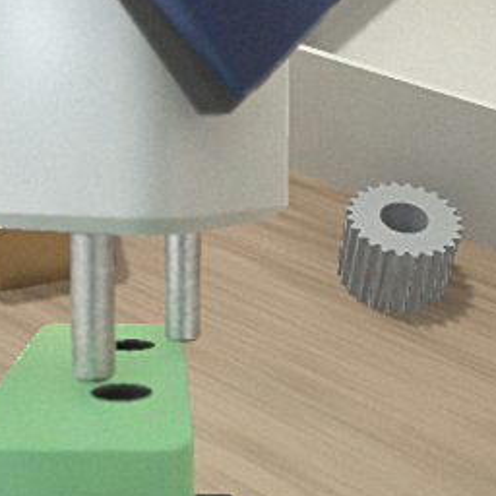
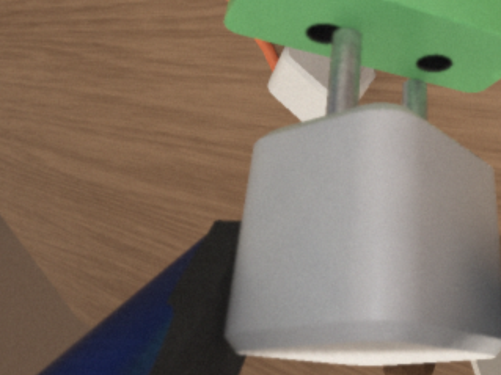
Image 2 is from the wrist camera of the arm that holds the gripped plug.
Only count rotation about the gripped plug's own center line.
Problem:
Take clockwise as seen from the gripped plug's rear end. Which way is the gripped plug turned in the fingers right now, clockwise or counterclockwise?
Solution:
counterclockwise

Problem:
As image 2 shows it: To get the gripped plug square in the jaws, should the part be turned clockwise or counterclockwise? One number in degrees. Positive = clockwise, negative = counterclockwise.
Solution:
30.0

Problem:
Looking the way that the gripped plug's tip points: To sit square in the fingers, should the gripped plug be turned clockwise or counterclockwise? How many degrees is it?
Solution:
clockwise, 30.0 degrees

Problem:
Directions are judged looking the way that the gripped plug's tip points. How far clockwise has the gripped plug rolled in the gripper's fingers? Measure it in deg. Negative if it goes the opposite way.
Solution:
-30.0
